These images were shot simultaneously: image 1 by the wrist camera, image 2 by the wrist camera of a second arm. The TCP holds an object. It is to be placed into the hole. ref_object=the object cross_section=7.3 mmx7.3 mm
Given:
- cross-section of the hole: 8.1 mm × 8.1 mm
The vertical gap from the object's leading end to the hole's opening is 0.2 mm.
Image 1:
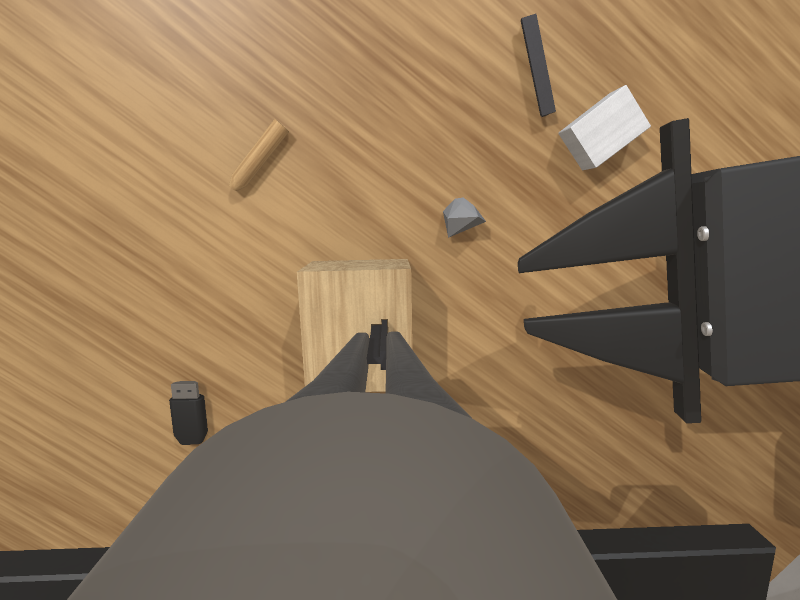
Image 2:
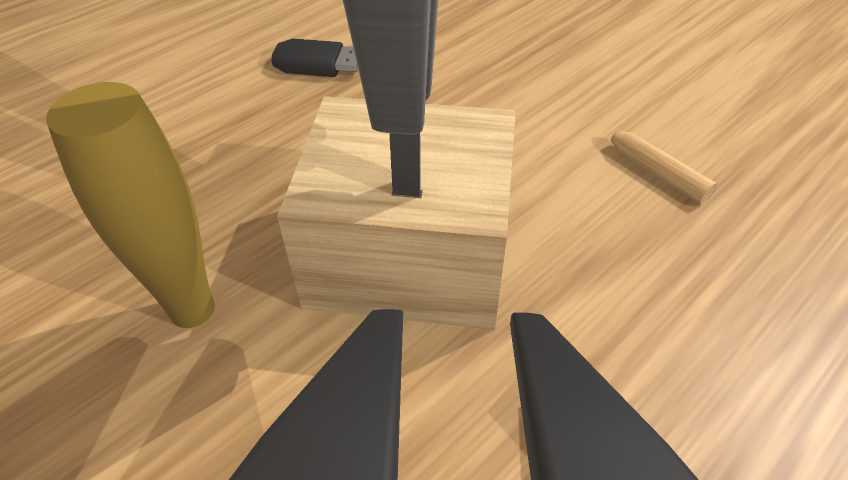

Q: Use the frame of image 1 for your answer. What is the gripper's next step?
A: It's lined up and straight, so push it straight in.
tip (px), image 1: (379, 327)
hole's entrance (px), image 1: (379, 327)
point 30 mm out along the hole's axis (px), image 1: (377, 347)
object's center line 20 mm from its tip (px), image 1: (378, 340)
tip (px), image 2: (408, 186)
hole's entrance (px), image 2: (408, 186)
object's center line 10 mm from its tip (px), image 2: (407, 158)
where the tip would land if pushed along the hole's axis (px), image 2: (408, 186)
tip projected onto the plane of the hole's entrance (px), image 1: (379, 327)
